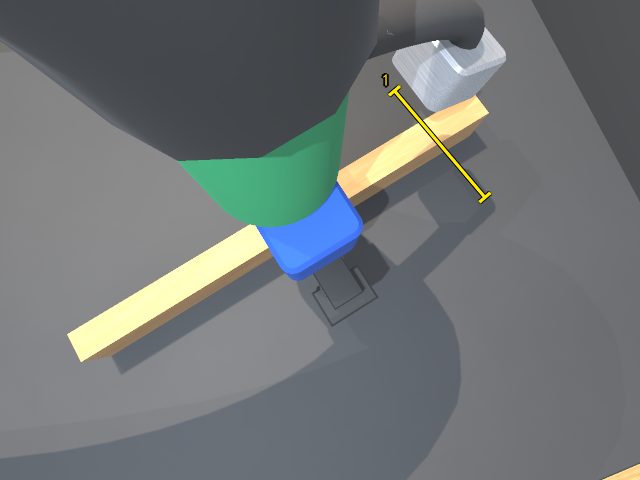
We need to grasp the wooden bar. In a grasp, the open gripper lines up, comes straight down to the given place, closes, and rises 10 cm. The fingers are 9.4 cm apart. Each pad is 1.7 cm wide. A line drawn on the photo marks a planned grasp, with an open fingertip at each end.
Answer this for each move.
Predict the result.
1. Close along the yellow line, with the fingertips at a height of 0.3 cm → It's held firmly, and lifts cleanly.
